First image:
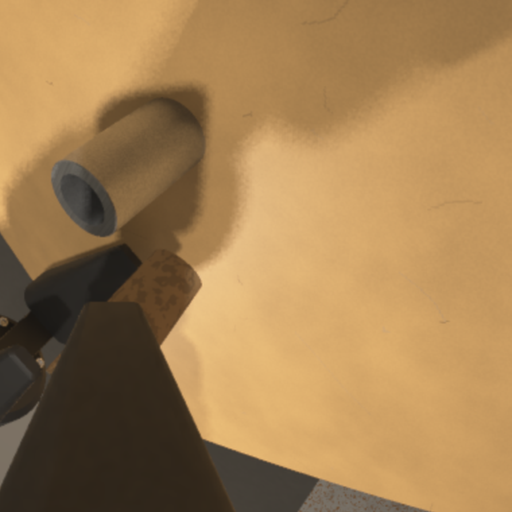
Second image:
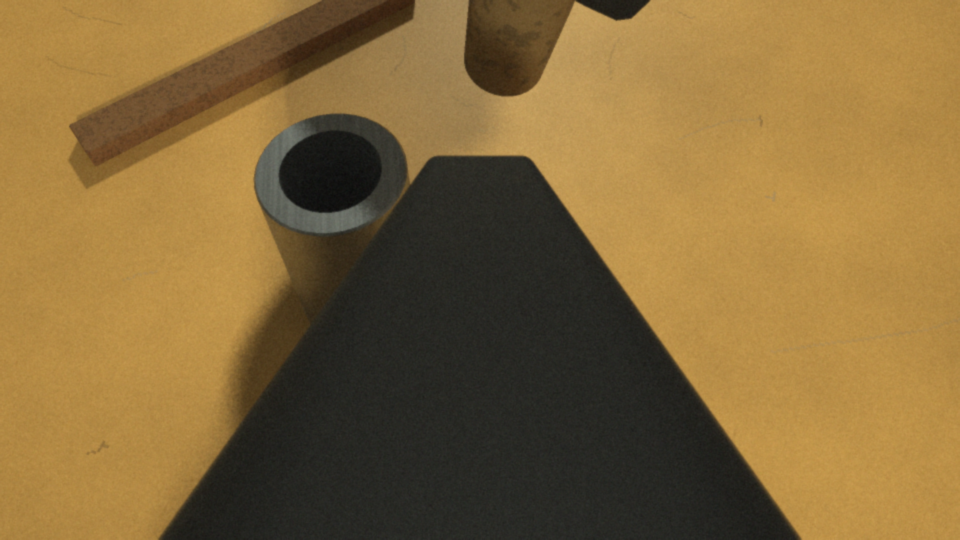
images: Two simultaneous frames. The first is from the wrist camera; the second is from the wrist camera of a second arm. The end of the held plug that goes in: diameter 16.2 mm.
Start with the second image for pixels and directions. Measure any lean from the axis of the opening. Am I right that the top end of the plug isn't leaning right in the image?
No
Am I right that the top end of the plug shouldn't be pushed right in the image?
Yes
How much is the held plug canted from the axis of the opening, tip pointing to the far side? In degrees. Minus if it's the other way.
+11
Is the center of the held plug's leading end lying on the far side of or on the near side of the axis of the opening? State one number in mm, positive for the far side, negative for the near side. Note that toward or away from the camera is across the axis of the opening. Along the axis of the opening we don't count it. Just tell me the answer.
+17.1
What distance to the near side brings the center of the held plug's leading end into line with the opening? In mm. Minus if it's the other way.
+17.1
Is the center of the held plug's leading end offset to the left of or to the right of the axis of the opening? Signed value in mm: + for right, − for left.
+31.3
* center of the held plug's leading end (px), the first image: (177, 269)
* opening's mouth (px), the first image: (81, 200)
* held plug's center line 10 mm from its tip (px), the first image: (152, 300)
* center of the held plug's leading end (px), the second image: (503, 61)
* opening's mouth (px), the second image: (330, 170)
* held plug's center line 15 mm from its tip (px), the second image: (518, 6)
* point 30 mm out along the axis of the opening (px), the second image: (293, 33)
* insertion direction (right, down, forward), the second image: [0.01, 0.51, 0.86]
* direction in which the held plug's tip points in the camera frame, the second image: [-0.13, 0.35, 0.93]
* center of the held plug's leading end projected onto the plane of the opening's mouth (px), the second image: (503, 76)
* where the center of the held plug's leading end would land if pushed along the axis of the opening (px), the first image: (186, 260)
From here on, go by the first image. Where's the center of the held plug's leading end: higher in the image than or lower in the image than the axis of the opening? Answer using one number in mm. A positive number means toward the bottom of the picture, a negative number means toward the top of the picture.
+29.5
